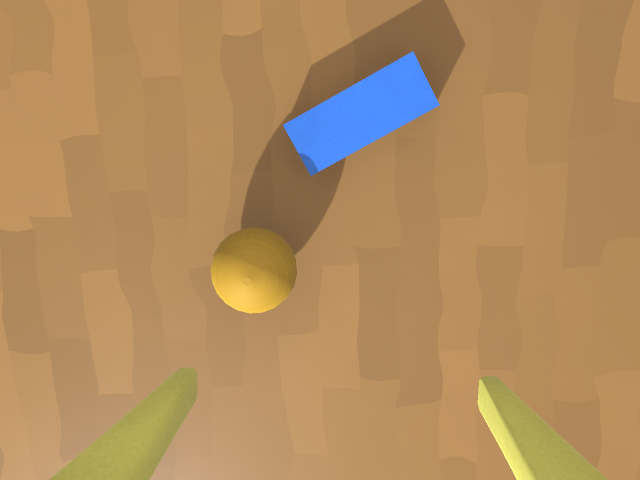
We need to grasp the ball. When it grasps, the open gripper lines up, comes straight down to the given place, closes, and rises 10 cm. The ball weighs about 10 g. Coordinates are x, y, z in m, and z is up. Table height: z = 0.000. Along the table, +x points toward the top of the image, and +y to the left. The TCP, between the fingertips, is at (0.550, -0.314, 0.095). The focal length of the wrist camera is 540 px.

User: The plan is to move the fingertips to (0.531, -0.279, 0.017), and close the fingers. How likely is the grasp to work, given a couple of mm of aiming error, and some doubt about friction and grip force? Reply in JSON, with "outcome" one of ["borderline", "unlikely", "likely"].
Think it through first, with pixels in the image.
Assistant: Open fingertips: (162, 334) and (330, 338)
Their height above the table: 0.017 m
Way in: clear.
Between the pads: nothing. They close 0.005 m to the side of it.
Answer: {"outcome": "unlikely"}

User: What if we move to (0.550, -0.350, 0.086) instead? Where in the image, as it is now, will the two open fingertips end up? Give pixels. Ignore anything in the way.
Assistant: (350, 368) and (618, 375)

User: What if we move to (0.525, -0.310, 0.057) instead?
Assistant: (221, 400) and (429, 406)
